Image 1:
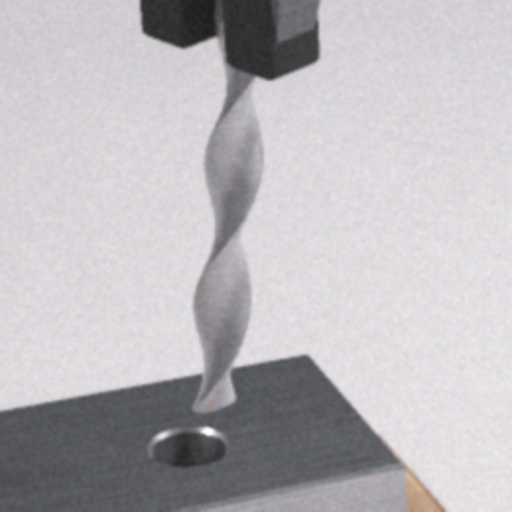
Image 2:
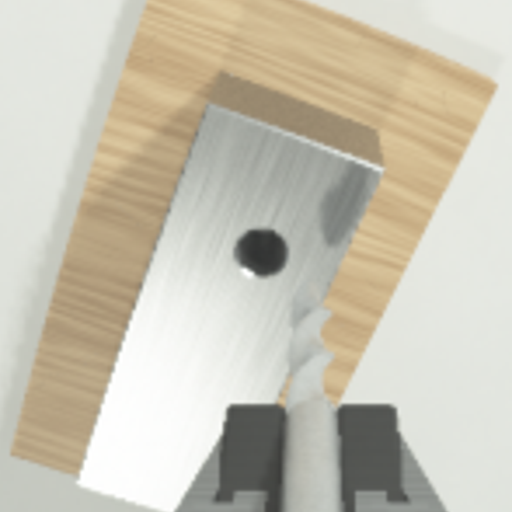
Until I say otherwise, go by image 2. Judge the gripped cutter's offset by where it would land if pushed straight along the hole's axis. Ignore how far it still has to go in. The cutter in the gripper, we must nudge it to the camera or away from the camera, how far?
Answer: To the camera, 3 mm.
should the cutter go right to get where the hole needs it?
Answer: no
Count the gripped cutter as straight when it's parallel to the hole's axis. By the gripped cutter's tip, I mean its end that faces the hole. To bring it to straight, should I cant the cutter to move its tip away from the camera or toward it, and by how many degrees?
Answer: Tip toward the camera, 6.1°
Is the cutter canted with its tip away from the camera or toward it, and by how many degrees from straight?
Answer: Tip away from the camera, 6.1°
